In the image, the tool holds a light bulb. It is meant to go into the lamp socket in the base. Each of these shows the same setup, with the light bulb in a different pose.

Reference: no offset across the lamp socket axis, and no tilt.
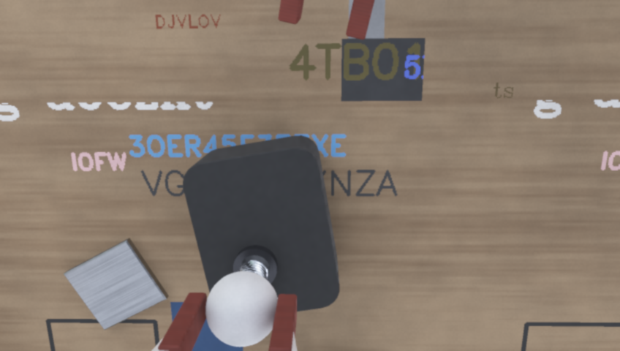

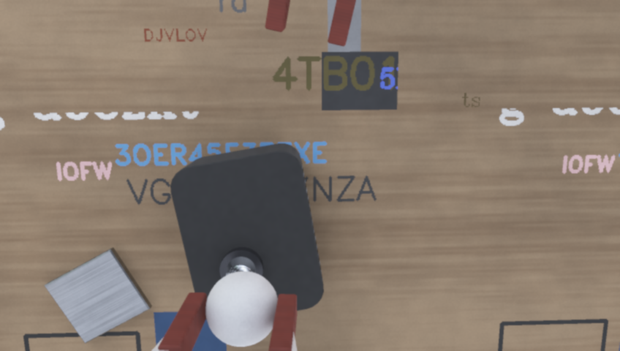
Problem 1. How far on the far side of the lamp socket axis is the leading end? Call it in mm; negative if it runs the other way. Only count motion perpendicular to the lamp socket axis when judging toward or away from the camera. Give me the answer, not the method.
-0.1
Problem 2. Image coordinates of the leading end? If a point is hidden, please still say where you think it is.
(239, 278)
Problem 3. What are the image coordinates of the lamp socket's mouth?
(241, 270)
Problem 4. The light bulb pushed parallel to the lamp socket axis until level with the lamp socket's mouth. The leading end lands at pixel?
(241, 270)

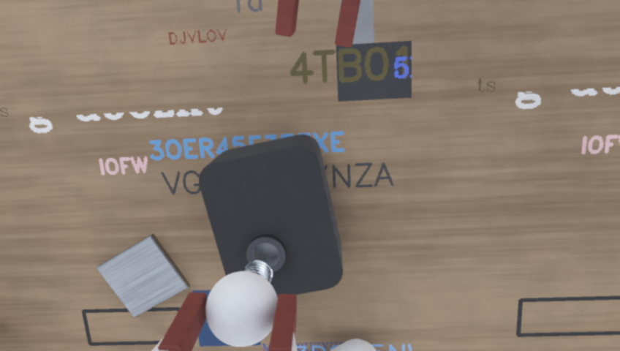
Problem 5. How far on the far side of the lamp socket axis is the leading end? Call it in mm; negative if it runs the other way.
-3.9
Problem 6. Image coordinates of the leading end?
(258, 272)
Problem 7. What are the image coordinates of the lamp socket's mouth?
(265, 255)
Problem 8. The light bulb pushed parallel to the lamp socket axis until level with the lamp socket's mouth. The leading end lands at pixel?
(267, 247)
